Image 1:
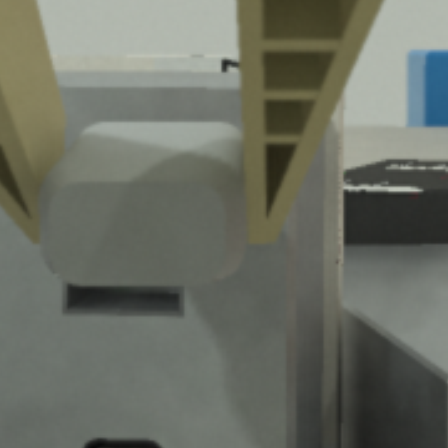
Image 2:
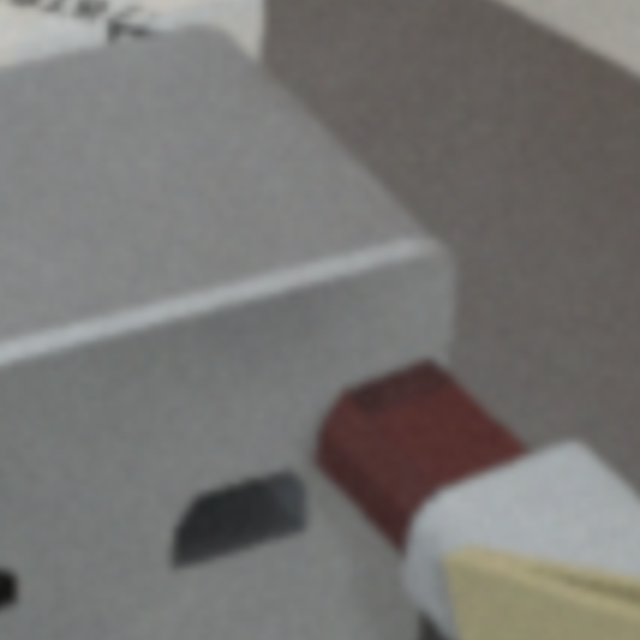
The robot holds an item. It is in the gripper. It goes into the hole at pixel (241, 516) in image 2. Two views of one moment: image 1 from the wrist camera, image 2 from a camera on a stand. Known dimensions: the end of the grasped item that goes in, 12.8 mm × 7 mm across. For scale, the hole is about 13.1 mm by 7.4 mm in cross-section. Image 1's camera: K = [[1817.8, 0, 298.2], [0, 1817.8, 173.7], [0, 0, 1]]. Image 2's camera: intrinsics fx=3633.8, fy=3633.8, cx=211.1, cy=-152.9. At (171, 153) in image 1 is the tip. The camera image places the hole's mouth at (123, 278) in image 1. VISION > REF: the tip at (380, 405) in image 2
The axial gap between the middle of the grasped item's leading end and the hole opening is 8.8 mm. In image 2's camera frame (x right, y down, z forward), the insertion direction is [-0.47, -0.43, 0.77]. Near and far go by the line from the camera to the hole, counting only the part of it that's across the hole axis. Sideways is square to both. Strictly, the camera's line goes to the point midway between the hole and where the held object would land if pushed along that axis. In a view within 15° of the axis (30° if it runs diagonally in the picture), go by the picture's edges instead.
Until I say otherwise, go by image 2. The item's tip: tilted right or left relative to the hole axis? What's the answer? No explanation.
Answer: left

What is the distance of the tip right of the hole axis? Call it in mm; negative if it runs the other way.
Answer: 14.6

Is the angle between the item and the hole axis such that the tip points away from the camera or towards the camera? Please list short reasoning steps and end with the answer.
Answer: Tip at (380, 405)
10 mm back along its center line: (454, 478)
If it were straight, that would be at (444, 474)
The difference has a component of 10.3 px away from the camera
At about 8.43 px/mm, that's 10.3 / 8.43 = 1.2 mm
Its rear end leans asin(1.2 / 10) = 7° that way, so its tip points towards the camera
Answer: towards

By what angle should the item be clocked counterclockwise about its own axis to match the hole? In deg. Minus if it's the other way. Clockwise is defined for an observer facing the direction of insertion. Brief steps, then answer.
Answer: Across its tip, its midline runs from (316, 429) to (442, 381)
Matched to the hole, that would run from (316, 429) to (442, 382)
So it's rolled about 0°
Answer: 0

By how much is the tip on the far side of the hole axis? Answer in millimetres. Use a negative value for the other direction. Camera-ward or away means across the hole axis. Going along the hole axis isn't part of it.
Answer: -8.3

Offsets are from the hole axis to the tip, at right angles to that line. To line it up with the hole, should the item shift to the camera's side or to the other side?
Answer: the other side

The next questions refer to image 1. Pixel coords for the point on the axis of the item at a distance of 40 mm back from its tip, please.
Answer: (145, 215)

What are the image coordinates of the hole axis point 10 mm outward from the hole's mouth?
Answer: (105, 290)

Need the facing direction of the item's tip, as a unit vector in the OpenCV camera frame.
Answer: [-0.01, -0.15, 0.99]

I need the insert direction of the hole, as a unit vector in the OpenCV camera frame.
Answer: [0.10, -0.07, 0.99]

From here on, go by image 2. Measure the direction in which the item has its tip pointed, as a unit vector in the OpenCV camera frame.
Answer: [-0.56, -0.47, 0.69]

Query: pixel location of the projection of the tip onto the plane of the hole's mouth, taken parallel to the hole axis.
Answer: (326, 347)

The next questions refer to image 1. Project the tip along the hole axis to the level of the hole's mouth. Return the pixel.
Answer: (183, 148)

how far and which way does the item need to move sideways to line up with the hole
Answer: 7.2 mm left
